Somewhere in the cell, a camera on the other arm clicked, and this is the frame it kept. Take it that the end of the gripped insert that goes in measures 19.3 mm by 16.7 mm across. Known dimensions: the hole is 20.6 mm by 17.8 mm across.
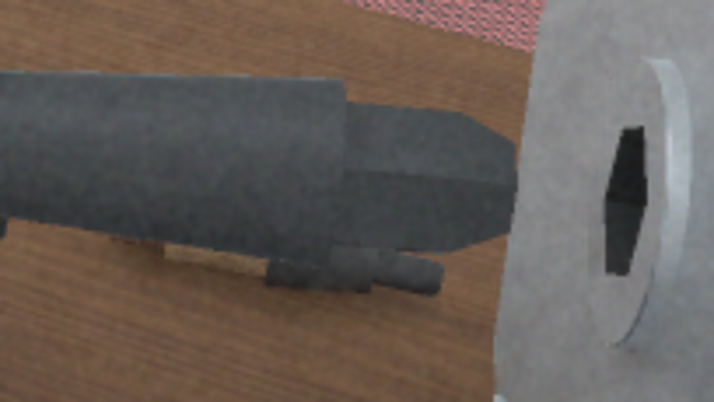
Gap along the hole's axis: 13.8 mm
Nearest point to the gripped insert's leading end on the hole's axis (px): (508, 185)
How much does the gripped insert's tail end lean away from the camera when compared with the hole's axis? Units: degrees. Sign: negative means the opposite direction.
1
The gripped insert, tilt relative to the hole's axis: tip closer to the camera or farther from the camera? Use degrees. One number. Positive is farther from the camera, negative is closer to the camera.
-1
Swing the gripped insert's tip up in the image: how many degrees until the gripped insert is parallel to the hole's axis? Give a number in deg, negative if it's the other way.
-2
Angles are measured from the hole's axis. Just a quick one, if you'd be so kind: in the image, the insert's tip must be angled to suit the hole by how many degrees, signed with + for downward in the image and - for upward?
+2°
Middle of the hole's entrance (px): (624, 201)
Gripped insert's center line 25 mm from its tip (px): (298, 170)
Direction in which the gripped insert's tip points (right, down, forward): [0.99, 0.09, -0.07]
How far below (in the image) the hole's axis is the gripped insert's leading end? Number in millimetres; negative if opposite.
0.5
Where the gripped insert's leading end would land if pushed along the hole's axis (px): (624, 205)
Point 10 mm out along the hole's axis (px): (541, 189)
